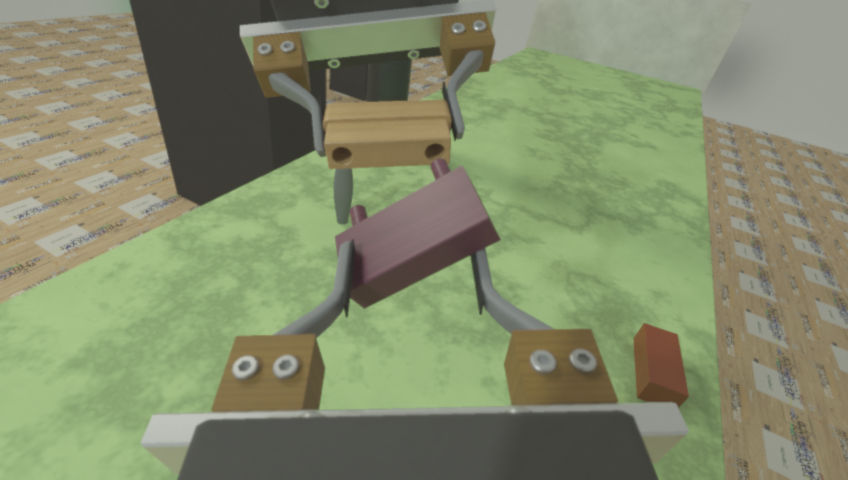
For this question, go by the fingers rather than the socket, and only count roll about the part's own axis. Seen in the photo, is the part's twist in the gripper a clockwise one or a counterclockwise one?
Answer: It's a counterclockwise twist.
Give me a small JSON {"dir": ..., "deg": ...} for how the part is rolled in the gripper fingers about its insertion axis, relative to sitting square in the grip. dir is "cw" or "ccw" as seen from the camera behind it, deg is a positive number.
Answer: {"dir": "ccw", "deg": 27}
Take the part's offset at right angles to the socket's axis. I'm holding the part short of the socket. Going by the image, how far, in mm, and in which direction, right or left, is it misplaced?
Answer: 2.2 mm, right
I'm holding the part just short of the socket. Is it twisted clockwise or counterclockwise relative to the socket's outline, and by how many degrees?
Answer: Counterclockwise, 27 degrees.
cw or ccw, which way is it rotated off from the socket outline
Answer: ccw
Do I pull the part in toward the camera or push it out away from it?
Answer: Pull it in toward the camera, 6.8 mm.
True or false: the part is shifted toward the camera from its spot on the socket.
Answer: False
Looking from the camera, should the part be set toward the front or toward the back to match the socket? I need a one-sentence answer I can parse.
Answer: It should be set toward the front.
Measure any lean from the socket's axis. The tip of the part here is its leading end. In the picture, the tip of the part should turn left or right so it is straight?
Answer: right
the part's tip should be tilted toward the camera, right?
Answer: no
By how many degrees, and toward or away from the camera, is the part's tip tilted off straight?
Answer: 3 degrees, toward the camera.
